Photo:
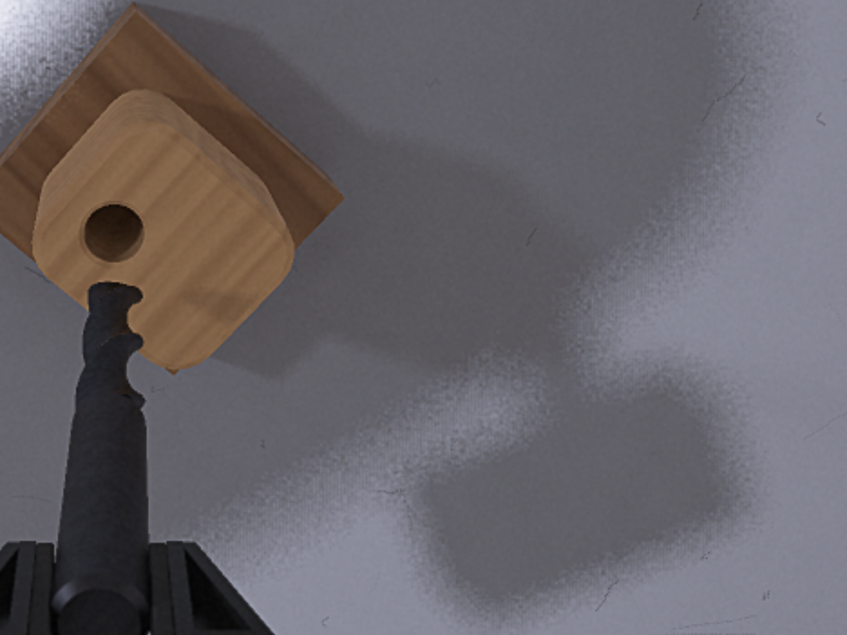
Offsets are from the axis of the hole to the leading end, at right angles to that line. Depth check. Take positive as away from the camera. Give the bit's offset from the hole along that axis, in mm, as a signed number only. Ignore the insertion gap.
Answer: +8.0

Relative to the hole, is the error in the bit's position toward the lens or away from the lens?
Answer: Away from the lens

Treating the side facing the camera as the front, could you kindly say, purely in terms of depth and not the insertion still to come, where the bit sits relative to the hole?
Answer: Behind it

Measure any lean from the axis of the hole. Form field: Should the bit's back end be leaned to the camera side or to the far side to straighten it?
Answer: The back end should be leaned 2° to the far side.
